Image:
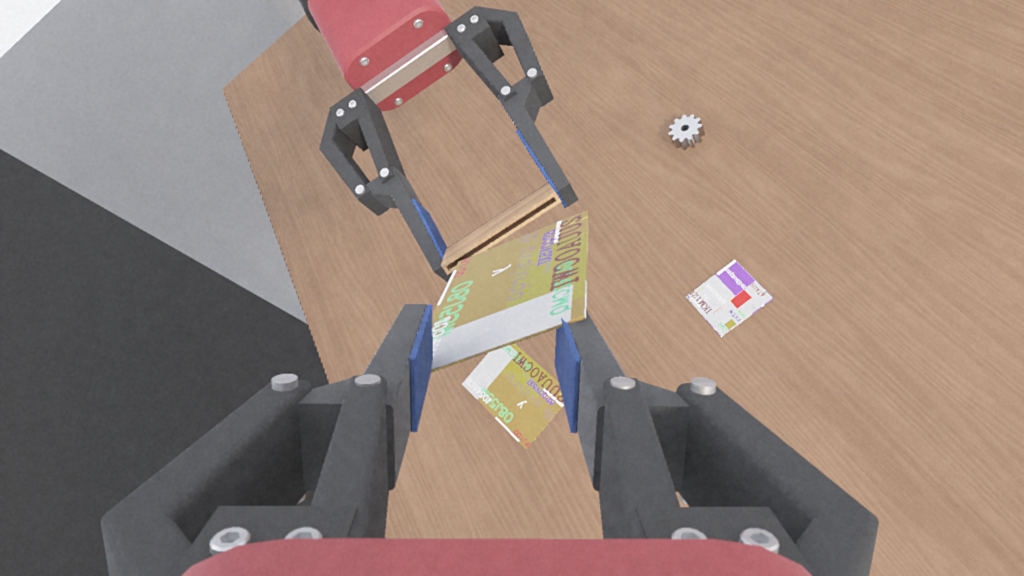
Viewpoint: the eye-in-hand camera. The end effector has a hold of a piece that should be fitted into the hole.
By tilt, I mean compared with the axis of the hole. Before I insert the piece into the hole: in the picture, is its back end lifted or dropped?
Dropped
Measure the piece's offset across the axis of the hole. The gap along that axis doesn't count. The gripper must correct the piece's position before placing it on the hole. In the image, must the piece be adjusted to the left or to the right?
To the left
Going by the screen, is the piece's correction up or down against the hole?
The correction is down on the screen.
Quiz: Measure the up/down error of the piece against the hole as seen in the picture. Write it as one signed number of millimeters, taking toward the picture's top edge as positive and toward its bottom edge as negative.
+4.8 mm
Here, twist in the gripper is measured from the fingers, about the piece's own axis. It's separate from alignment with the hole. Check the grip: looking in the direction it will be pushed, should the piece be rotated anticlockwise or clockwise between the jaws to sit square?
It should be rotated clockwise between the jaws.
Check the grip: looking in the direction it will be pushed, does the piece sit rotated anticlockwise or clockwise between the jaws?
It sits rotated anticlockwise between the jaws.
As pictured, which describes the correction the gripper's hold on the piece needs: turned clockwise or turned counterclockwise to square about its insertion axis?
It needs to be turned clockwise.
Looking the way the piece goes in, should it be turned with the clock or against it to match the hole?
Against it
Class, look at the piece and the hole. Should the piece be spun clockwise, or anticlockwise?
anticlockwise
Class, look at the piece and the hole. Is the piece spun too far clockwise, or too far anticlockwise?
clockwise
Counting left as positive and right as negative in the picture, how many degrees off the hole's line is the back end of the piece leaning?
8°
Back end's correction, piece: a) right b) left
a
